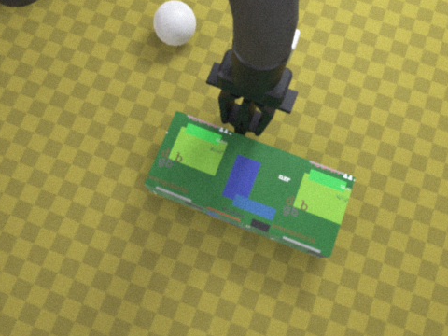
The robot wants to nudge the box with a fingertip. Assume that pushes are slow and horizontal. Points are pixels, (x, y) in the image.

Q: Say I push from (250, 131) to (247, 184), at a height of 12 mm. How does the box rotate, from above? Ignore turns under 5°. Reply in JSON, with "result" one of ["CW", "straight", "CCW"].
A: {"result": "straight"}
